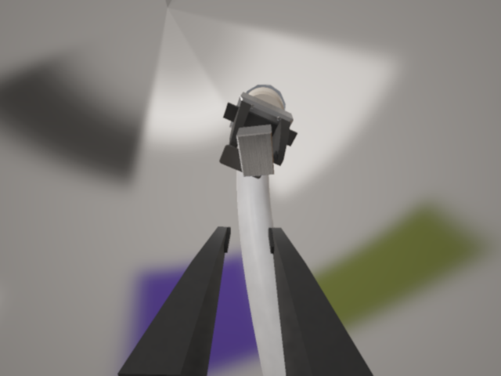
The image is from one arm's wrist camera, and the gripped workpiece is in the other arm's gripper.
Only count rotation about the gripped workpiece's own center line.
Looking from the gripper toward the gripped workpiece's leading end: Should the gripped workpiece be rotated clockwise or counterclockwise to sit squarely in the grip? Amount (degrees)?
29° counterclockwise

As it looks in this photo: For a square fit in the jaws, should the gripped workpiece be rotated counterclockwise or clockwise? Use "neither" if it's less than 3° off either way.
Clockwise

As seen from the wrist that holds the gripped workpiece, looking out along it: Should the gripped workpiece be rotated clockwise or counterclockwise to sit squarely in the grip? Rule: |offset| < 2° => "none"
Counterclockwise

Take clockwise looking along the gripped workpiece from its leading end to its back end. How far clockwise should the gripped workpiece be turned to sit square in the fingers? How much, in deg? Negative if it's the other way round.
29
